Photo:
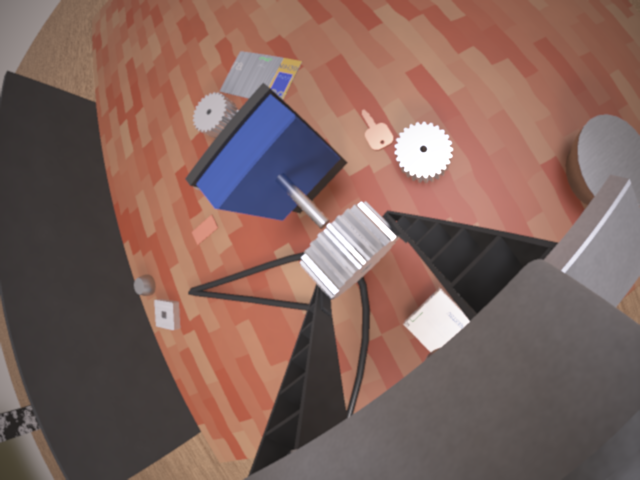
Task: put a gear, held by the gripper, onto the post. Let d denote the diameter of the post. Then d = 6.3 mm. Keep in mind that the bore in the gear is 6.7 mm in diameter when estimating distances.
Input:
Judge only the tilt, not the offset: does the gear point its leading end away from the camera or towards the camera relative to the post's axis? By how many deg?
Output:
0°
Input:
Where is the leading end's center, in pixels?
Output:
(335,234)
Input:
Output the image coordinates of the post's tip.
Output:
(325,224)
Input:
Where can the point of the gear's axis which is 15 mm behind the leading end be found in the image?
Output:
(355,257)
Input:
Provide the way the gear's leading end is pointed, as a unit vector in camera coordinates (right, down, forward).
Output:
[-0.66, -0.71, 0.25]
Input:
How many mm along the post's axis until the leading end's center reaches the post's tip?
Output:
7.3 mm
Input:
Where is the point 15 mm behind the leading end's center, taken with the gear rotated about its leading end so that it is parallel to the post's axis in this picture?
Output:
(355,257)
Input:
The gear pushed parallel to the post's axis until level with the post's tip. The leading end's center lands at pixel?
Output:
(325,224)
